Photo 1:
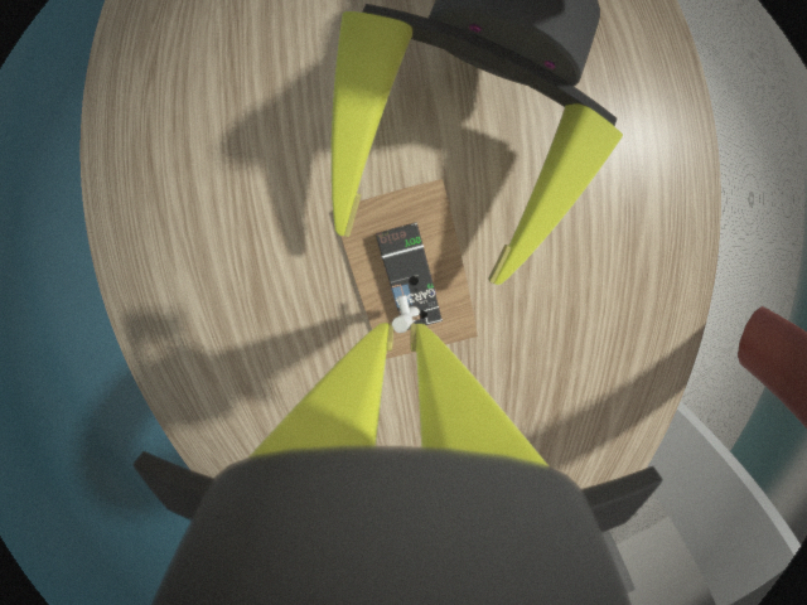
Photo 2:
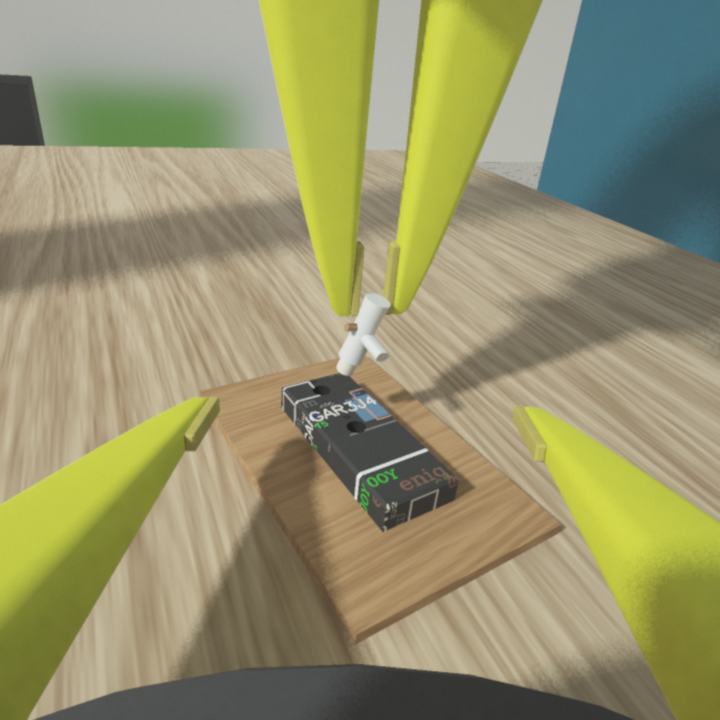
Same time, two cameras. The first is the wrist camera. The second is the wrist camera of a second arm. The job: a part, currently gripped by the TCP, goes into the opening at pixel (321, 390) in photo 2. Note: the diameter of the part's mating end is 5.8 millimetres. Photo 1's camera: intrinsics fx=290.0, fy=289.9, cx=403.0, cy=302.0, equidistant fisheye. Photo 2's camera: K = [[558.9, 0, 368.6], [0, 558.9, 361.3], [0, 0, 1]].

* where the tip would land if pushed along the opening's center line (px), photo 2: (342, 399)
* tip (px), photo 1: (414, 311)
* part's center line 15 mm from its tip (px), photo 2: (362, 332)
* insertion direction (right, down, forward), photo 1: [0.01, -0.34, 0.94]
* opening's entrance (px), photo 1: (422, 314)
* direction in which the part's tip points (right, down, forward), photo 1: [0.29, -0.22, 0.93]
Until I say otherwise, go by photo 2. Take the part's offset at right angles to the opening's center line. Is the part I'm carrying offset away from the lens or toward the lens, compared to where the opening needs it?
It's offset toward the lens.
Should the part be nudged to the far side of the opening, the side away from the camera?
Yes
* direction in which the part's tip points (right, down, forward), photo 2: [-0.39, 0.78, 0.49]
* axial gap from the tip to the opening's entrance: 11.3 mm
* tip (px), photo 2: (344, 370)
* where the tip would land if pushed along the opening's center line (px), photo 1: (413, 304)
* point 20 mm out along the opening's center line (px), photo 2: (324, 337)
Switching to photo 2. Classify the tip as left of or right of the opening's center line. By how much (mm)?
7.2 mm right
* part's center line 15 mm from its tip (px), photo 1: (406, 318)
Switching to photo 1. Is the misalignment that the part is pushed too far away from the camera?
No
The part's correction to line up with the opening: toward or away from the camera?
Away
